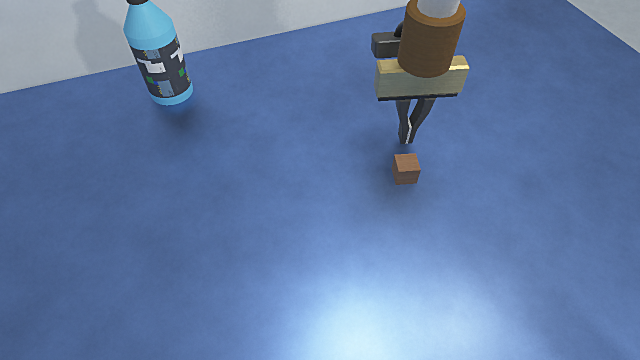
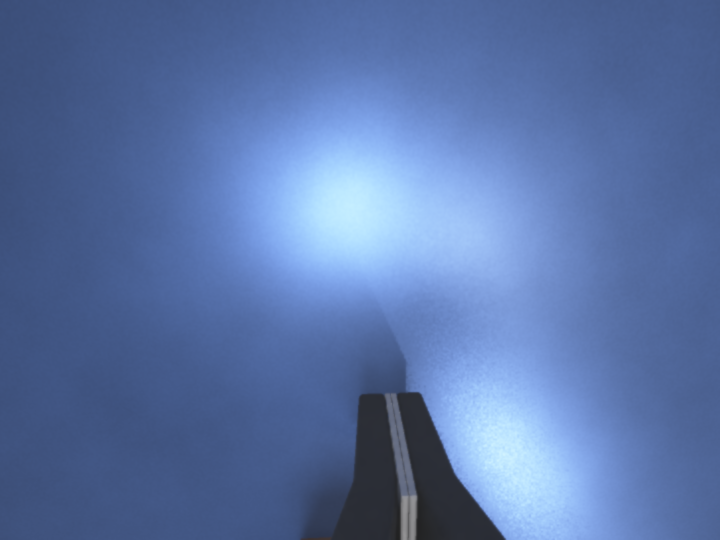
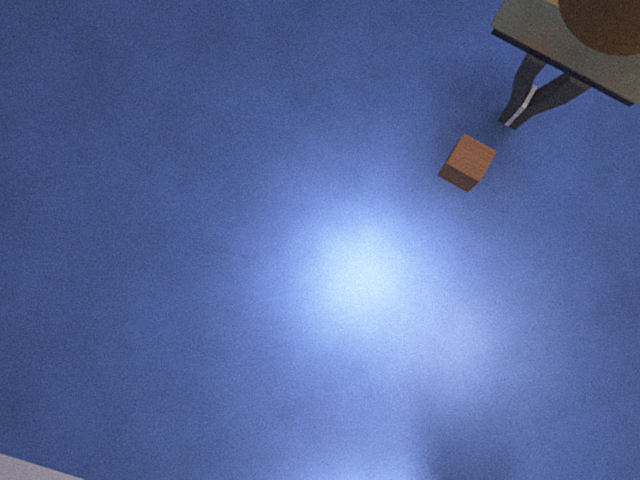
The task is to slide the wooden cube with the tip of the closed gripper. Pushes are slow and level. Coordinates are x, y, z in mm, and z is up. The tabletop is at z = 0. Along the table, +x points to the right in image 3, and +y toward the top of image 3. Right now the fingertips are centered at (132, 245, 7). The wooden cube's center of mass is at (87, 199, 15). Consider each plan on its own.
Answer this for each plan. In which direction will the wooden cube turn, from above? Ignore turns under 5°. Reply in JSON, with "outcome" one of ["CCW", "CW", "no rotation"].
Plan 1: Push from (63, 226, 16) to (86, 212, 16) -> {"outcome": "CW"}
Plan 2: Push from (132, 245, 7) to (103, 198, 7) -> {"outcome": "CW"}
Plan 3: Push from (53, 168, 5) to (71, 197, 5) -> {"outcome": "CW"}
